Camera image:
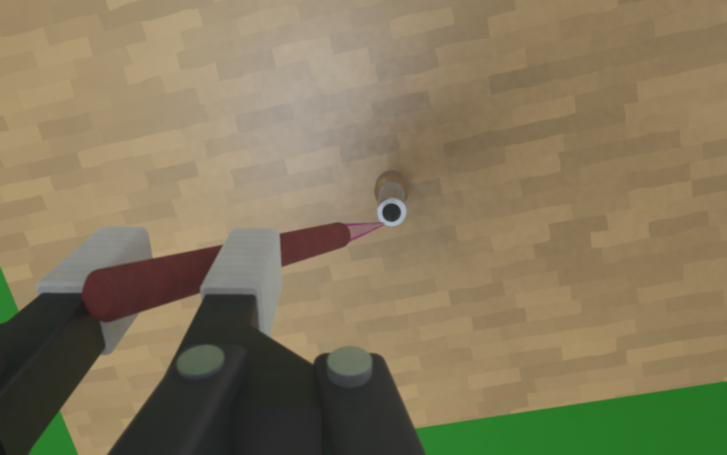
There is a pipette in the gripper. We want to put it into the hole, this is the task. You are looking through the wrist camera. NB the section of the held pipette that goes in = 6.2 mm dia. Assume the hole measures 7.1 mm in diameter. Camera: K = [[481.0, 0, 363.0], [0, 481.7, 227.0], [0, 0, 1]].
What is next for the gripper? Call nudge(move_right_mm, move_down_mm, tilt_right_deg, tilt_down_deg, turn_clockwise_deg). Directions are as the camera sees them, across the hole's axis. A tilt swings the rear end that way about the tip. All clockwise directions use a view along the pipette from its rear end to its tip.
nudge(2.9, -1.6, 19, 8, 0)
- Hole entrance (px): (391, 212)
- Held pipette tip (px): (382, 223)
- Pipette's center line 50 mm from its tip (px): (315, 241)
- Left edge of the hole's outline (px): (381, 212)
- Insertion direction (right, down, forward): [0.06, -0.25, 0.97]
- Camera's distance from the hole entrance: 17.6 cm
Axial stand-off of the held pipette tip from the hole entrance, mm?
Can't tell exactly when looking along the axis: probably 5 to 23 mm. A look from the side would help.
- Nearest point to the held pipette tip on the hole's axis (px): (391, 219)
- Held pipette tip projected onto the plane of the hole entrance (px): (383, 216)
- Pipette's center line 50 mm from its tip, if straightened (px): (379, 272)
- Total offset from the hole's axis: 3 mm
